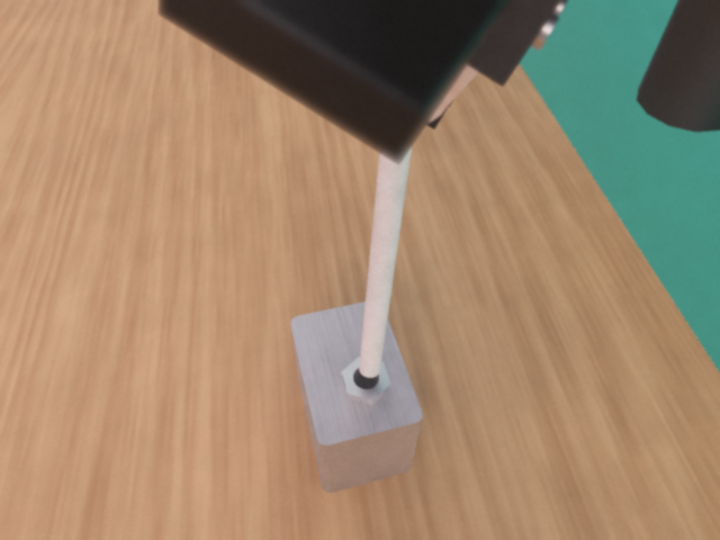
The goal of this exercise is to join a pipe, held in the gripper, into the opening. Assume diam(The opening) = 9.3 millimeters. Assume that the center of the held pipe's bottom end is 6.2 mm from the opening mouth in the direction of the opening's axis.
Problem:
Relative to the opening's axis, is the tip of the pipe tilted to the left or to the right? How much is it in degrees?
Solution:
left, 2 degrees
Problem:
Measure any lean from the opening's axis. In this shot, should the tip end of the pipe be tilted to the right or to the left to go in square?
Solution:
It should be tilted to the right.
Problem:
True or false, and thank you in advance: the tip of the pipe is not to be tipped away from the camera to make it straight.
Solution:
False
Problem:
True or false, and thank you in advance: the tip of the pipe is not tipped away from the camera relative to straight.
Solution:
True
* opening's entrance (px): [366, 377]
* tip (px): [369, 368]
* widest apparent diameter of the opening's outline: 26 px
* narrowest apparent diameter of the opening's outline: 23 px
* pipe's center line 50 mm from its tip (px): [382, 262]
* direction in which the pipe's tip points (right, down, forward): [-0.06, 0.72, 0.70]
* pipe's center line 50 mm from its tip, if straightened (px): [374, 275]
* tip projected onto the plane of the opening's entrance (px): [369, 377]
